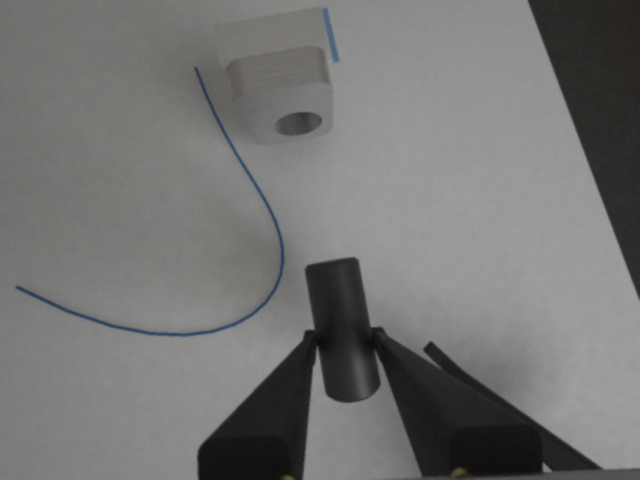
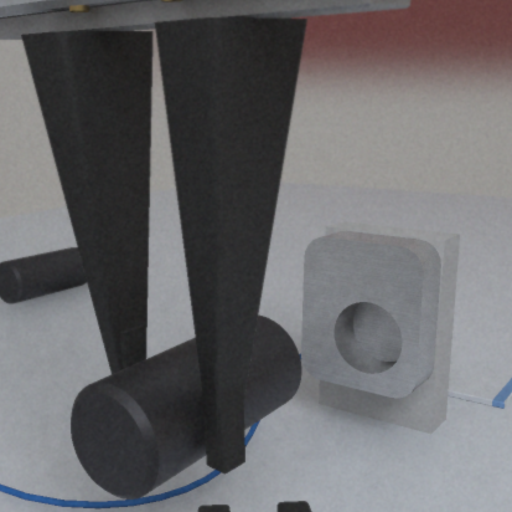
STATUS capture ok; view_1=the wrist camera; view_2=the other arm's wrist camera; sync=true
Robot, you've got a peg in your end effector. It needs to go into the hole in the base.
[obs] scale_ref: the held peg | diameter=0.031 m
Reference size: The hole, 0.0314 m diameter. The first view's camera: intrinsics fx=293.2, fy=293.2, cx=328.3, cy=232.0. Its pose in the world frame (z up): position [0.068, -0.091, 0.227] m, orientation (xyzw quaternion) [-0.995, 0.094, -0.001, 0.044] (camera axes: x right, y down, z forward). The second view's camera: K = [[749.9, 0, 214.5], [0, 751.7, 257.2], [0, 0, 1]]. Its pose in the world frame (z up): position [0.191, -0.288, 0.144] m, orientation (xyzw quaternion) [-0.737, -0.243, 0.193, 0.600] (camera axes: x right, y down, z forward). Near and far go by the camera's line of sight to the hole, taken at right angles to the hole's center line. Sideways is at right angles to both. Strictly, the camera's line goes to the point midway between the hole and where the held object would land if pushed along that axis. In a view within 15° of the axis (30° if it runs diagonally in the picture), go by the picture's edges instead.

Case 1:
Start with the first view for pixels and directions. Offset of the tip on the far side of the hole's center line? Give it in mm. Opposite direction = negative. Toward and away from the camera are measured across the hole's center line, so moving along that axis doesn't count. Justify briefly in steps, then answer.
The first view: tip at [330, 260], hole at [298, 124]
The second view: tip at [263, 359], hole at [367, 338]
Let g be the gap along the axis, d the offset away from the first view's camera, and s the offset to the right in the first view
s ≈ 4.2 mm
In the first view it looks 73.2 mm out along the axis: 0.9 g + 0.44 d = 73.2
In the second view it looks -10.5 mm across the axis (down is positive): 0.78 d + 0.62 s = -10.5
Solving: g = 89.5 mm, d = -16.8 mm
So: -16.8

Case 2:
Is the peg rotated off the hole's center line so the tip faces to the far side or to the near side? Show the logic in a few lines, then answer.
Tip at [330, 260]
50 mm back along its center line: [346, 350]
If it were straight, that would be at [348, 351]
The difference has a component of 1.0 px to the far side
At about 0.58 px/mm, that's 1.0 / 0.58 = 1.7 mm
Its tail end leans asin(1.7 / 50) = 2° that way, so its tip points to the near side
So: near side

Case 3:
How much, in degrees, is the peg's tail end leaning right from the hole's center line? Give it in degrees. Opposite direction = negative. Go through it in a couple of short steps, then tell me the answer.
Tip at [330, 260]
50 mm back along its center line: [346, 350]
If it were straight, that would be at [348, 351]
The difference has a component of 1.2 px left
At about 1.82 px/mm, that's 1.2 / 1.82 = 0.7 mm
Its tail end leans asin(0.7 / 50) = 1° that way, so its tip points right
So: -1
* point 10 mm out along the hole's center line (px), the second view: [356, 343]
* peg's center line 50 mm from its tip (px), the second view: [162, 414]
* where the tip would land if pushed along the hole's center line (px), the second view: [378, 301]
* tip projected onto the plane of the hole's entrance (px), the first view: [302, 110]

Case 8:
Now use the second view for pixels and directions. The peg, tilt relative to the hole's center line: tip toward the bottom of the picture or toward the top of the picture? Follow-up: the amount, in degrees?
up, 1°

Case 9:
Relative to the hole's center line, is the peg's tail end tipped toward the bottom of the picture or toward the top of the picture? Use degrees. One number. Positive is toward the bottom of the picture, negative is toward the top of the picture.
1
